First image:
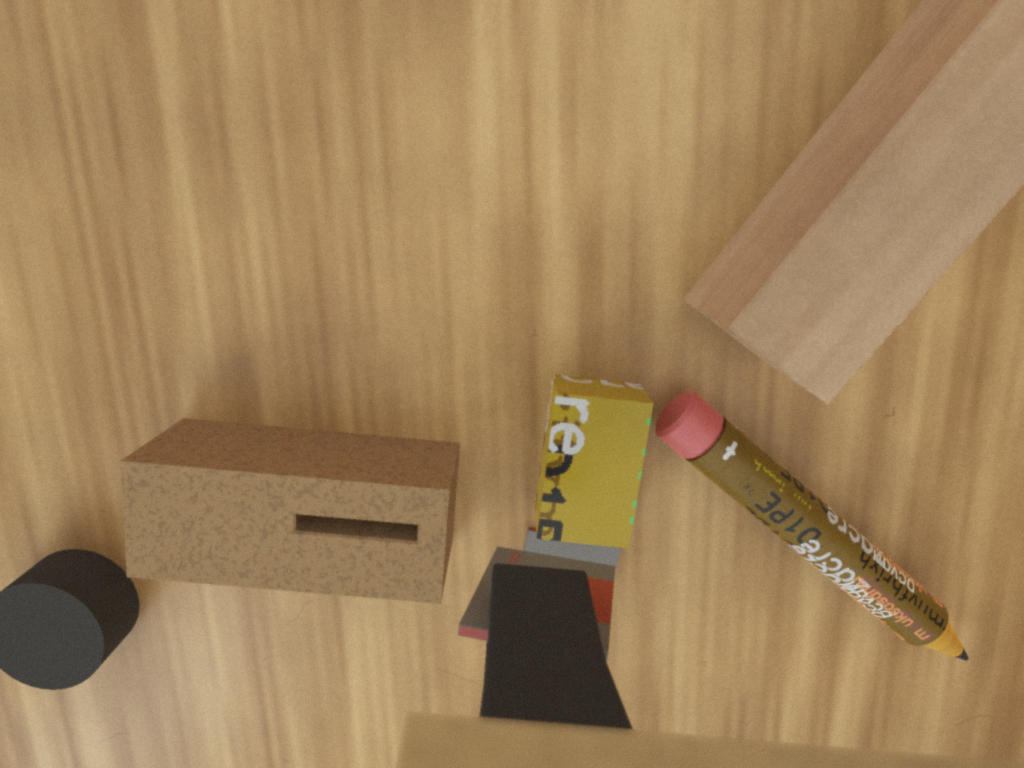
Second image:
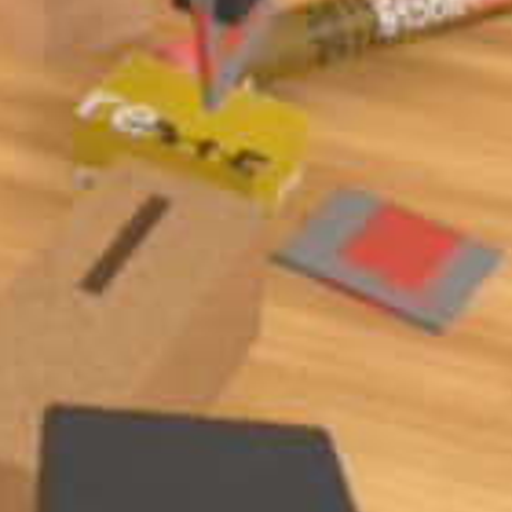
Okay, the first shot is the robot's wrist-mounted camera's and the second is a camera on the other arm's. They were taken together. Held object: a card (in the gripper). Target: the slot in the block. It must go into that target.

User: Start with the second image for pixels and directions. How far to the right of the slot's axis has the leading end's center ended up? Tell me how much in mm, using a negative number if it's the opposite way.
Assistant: 16.0

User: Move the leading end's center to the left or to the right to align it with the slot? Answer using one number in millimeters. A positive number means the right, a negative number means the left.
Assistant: -16.0

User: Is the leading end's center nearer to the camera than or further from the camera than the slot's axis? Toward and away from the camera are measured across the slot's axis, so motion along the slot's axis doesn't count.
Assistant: further

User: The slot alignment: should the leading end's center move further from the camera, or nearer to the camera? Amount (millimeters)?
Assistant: nearer, 38.5 mm

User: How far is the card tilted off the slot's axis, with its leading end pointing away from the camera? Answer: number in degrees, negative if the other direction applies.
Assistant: 8

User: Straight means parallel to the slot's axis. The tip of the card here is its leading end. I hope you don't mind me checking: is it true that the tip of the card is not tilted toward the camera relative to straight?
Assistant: Yes
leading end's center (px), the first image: [555, 560]
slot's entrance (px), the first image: [356, 528]
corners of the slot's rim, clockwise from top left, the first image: [295, 515], [417, 525], [416, 542], [295, 531]
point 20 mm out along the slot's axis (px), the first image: [332, 578]
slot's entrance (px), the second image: [125, 240]
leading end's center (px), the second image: [239, 63]
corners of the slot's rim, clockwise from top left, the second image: [152, 190], [174, 198], [97, 294], [74, 285]
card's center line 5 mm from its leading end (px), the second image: [237, 41]
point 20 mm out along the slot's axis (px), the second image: [131, 136]
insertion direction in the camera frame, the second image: [-0.02, 0.79, 0.62]
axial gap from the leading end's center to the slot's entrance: 7.1 mm
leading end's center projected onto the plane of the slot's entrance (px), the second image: [236, 98]
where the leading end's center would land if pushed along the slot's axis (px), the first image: [553, 543]

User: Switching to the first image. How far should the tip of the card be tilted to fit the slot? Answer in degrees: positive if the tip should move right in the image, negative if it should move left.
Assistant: -10°

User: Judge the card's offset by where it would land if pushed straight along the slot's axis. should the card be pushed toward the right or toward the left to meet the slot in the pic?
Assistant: toward the left

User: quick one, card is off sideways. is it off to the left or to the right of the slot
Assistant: to the right
